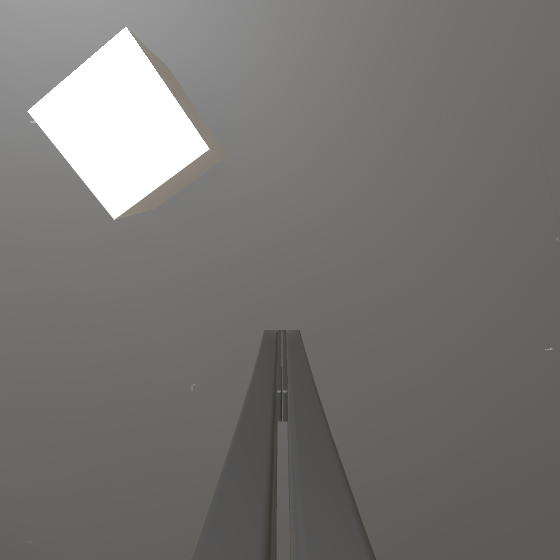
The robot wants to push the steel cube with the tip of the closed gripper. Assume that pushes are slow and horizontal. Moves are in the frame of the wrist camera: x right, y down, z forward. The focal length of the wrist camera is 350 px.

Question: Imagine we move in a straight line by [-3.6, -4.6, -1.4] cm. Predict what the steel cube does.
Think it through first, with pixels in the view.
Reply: The push goes from [281, 341] to [140, 167].
In the view, it goes mostly up.
The center of mass is at [143, 137].
The push's line passes left of the center of mass.
Pushing up, left of the center of mass, turns it clockwise.
Answer: It slides, and turns clockwise by about 30° (seen from above).

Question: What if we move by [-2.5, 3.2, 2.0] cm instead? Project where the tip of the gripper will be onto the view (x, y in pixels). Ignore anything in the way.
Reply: [210, 423]
